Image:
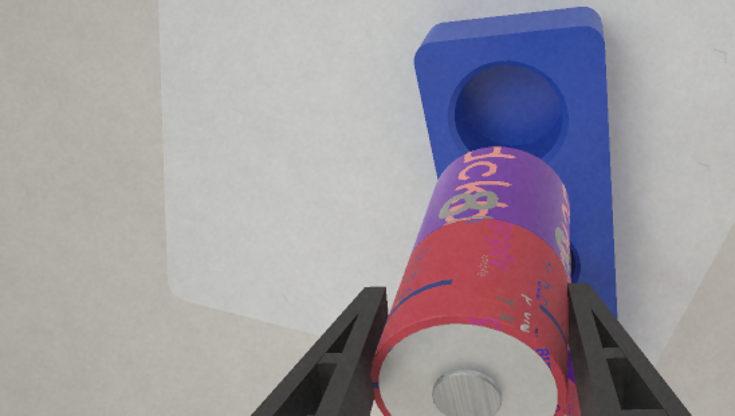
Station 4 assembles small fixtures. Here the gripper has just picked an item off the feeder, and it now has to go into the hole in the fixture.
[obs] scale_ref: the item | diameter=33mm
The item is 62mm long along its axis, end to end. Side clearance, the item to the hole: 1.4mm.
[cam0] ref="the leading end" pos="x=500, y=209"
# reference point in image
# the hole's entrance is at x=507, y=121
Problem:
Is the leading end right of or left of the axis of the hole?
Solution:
Right
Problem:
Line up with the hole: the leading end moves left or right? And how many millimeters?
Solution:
2.8 mm left
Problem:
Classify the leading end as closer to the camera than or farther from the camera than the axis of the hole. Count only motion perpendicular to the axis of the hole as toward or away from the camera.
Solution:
Closer
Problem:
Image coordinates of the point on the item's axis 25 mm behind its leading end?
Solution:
x=490, y=269
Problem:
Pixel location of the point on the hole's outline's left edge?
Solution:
x=454, y=110
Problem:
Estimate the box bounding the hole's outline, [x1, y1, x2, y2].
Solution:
[453, 67, 562, 170]
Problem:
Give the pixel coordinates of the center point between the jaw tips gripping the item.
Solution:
x=477, y=309
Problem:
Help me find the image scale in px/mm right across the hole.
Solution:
3.1
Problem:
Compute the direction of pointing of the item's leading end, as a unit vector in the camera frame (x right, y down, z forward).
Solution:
[0.09, -0.57, 0.82]
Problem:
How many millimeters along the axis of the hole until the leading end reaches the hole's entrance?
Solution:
67.9 mm
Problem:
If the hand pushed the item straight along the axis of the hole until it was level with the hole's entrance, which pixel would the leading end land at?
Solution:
x=519, y=104
